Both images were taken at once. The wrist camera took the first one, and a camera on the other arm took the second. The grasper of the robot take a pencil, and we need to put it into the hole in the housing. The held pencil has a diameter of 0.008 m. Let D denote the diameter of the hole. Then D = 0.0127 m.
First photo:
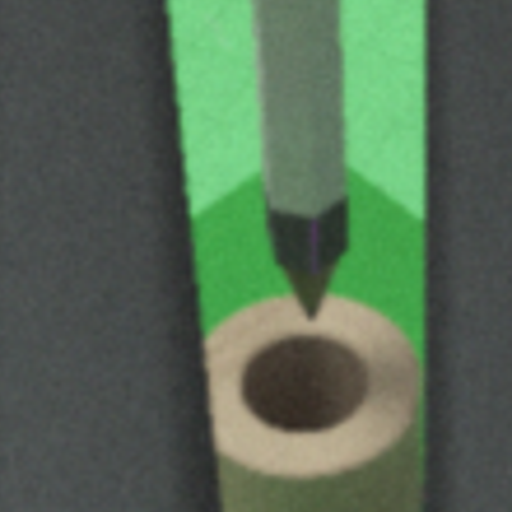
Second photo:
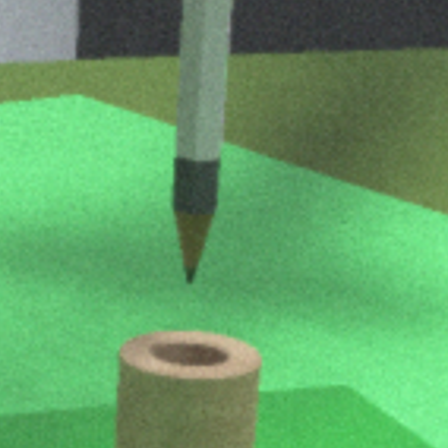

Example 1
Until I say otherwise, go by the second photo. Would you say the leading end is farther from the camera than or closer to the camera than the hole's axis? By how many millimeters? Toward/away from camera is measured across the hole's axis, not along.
0.6 mm farther
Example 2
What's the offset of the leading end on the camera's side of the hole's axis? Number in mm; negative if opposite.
-0.6
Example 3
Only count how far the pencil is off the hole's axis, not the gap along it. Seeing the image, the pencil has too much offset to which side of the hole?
The left
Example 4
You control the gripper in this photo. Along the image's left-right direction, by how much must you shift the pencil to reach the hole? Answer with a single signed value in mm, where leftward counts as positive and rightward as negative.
-0.9 mm
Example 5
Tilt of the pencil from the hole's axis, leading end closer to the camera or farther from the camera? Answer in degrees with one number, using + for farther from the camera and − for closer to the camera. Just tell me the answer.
0
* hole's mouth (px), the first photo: (304, 380)
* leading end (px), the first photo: (311, 318)
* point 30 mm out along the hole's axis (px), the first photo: (293, 194)
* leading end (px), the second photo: (189, 283)
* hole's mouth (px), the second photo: (190, 352)
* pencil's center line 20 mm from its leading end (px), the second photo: (197, 157)
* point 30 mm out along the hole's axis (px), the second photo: (202, 166)
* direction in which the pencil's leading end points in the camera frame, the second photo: [-0.06, 0.87, 0.50]
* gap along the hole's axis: 11.2 mm
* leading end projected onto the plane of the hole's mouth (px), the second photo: (185, 351)
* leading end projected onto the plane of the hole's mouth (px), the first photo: (315, 382)
